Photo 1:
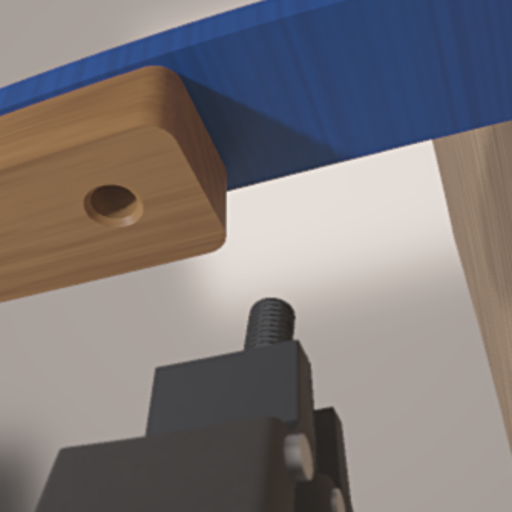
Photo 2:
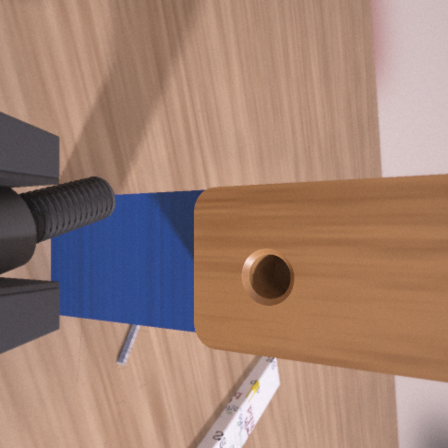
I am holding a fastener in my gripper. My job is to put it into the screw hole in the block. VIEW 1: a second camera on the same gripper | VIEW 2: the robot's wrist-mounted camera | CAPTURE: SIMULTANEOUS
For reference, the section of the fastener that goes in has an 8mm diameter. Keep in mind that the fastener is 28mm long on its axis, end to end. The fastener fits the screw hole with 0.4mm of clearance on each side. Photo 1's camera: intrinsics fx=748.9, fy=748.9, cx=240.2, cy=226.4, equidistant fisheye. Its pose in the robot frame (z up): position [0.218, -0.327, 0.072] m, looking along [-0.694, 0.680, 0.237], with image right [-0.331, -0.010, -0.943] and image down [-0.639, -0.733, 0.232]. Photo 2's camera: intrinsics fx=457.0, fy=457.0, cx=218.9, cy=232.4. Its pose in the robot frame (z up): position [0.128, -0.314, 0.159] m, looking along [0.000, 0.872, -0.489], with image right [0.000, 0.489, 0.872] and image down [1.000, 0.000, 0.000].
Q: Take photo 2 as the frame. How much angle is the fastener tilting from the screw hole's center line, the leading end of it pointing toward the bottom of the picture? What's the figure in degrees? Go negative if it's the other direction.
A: -15
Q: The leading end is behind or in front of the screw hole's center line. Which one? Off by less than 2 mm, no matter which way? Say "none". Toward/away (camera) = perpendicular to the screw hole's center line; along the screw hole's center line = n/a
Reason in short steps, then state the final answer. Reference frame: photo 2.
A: Photo 2: leading end at (99, 197), screw hole at (267, 277)
Photo 1: leading end at (272, 314), screw hole at (113, 206)
Let g be the gap along the axis, d the offset away from photo 2's camera, and s the offset downward in photo 2
s ≈ -15.4 mm
In photo 2 it looks 26.4 mm out along the axis: 0.4 g + 0.89 d + 0.2 s = 26.4
In photo 1 it looks 13.8 mm out along the axis: 0.72 g - 0.38 d - 0.58 s = 13.8
Solving: g = 19.6 mm, d = 24.3 mm
Final answer: behind
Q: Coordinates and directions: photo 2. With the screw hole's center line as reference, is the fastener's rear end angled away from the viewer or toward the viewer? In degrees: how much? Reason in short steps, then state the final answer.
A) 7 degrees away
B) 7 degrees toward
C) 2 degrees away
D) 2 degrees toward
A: If it were straight, the fastener would be seen about 44° from end-on
It's seen about 42° from end-on
Its rear end leans 44 - 42 = 2° toward the viewer, so its leading end points away from the viewer
Final answer: D
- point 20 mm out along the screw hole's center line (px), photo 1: (100, 295)
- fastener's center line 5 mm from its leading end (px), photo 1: (270, 334)
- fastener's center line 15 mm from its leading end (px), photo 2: (33, 217)
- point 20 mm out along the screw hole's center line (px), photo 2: (215, 288)
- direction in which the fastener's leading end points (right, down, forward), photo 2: [0.44, -0.27, 0.86]
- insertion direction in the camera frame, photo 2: [0.49, 0.00, 0.87]
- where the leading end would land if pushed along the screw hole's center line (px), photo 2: (163, 203)
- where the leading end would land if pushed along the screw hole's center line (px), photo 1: (268, 227)
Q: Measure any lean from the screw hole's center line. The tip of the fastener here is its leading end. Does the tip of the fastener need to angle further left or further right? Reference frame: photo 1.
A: Further left
